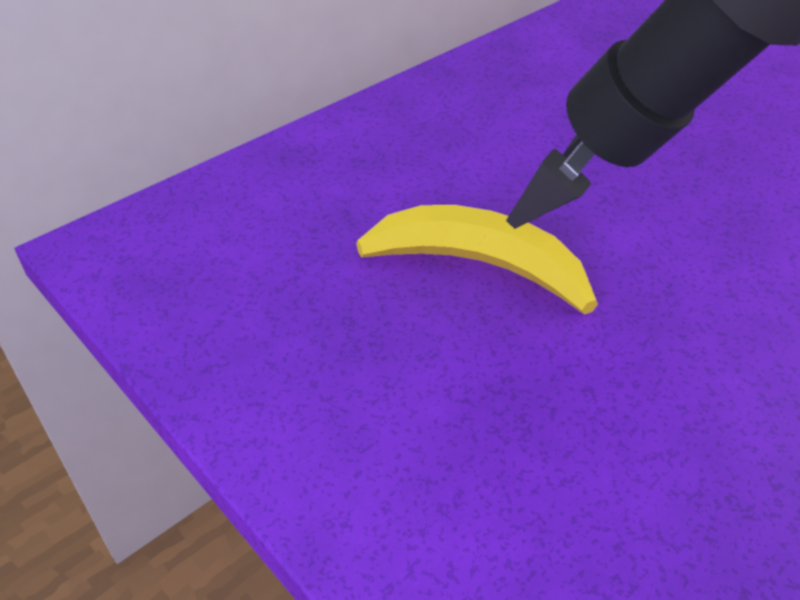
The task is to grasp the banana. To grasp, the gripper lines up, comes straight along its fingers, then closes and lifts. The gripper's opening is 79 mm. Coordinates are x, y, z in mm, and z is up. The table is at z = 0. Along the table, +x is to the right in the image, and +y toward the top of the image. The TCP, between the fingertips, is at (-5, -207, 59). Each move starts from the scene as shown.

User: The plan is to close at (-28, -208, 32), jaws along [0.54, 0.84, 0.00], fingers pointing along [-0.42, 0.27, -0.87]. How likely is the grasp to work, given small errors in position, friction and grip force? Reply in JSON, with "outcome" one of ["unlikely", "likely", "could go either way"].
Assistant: {"outcome": "unlikely"}

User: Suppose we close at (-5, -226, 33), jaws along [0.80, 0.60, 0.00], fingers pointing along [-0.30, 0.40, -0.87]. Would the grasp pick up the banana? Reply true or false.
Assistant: false
